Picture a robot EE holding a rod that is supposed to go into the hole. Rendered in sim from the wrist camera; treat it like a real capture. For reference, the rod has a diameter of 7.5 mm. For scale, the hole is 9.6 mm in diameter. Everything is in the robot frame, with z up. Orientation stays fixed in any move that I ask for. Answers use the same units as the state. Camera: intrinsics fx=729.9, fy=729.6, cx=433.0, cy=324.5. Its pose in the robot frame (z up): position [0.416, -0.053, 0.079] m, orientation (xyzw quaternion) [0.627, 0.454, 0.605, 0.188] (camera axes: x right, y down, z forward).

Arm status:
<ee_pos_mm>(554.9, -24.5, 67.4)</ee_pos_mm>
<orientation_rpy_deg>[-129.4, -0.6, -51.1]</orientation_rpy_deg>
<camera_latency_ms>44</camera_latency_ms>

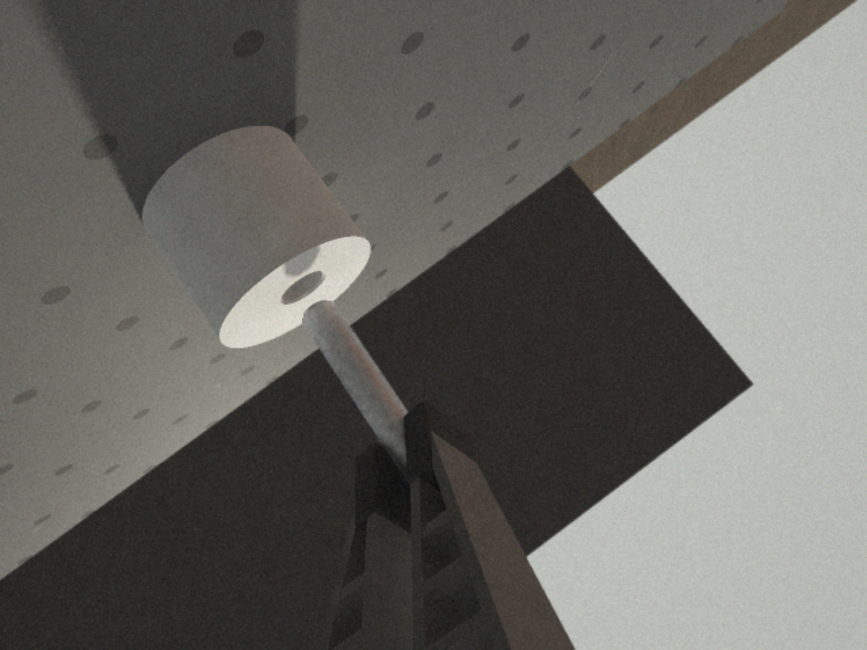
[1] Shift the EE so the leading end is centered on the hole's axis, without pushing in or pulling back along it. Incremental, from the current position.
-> (-0.8, 0.3, 0.0)
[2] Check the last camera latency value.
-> 44 ms
